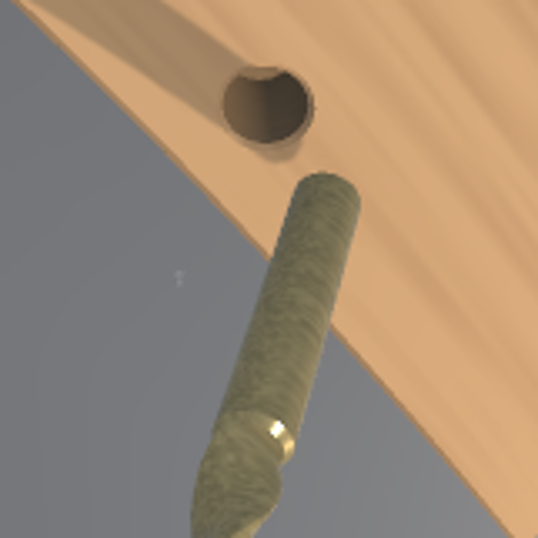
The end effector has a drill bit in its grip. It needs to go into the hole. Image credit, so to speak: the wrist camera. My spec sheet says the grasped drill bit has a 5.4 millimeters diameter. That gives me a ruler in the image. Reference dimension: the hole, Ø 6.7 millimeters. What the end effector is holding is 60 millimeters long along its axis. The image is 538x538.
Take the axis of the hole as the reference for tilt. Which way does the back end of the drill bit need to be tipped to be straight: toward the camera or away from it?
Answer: The back end needs to be tipped toward the camera.

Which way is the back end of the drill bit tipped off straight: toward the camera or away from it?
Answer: The back end is tipped away from the camera.

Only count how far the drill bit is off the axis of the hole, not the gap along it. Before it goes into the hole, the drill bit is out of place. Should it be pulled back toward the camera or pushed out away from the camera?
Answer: Pulled back

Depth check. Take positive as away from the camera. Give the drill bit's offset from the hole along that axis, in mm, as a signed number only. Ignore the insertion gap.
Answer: +6.8

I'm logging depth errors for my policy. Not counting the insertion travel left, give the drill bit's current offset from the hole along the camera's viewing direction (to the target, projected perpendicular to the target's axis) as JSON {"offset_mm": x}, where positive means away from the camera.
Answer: {"offset_mm": 6.8}

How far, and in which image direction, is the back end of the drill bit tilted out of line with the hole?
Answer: 16° to the left

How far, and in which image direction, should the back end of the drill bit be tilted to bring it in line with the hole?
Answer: 16° to the right

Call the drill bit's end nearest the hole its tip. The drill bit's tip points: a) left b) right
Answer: b

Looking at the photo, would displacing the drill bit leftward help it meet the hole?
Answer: Yes

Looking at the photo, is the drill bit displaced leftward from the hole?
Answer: No

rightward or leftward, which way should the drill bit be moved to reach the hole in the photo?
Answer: leftward
